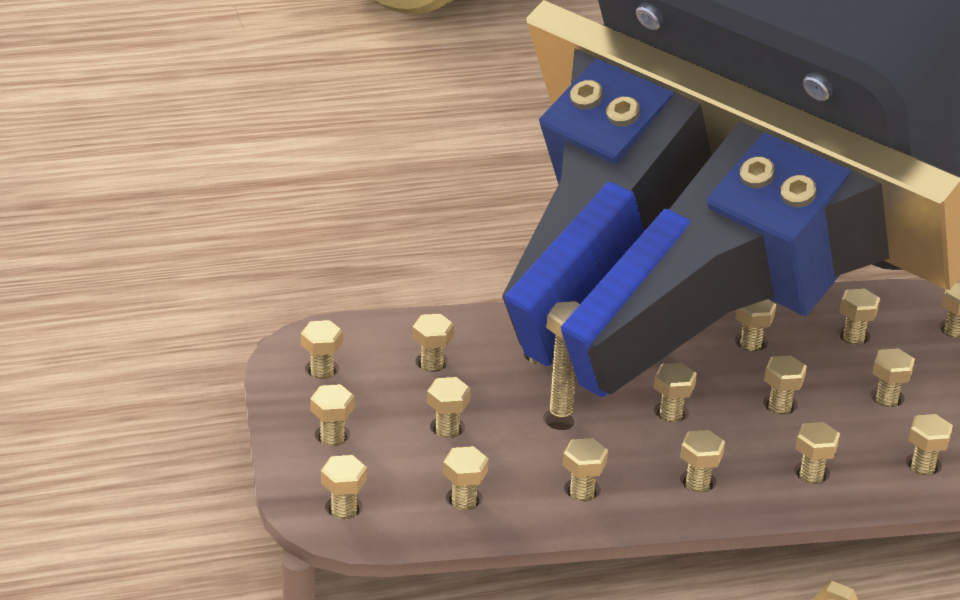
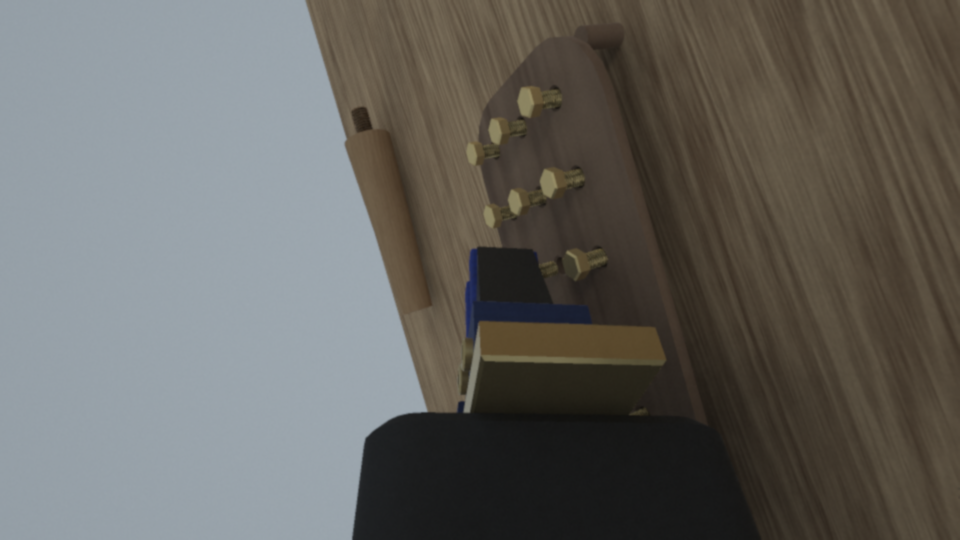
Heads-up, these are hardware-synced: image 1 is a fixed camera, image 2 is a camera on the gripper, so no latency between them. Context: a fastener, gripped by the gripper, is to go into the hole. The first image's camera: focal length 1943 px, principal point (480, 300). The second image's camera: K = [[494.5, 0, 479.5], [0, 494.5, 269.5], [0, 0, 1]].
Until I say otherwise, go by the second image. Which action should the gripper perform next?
It's lined up and straight, so guide it straight in.
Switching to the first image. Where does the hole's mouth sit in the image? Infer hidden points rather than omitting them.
(560, 419)
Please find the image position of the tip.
(561, 410)
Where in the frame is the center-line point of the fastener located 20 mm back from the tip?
(569, 313)
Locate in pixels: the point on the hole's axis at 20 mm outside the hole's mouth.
(568, 322)
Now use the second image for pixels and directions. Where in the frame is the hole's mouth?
(560, 266)
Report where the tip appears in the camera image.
(554, 268)
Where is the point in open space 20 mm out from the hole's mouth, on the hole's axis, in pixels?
(493, 285)
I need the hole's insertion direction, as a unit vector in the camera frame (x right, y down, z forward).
[0.90, -0.25, 0.37]
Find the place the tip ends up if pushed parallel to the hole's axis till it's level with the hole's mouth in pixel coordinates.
(560, 266)
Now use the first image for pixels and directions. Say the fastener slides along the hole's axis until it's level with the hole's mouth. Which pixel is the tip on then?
(560, 419)
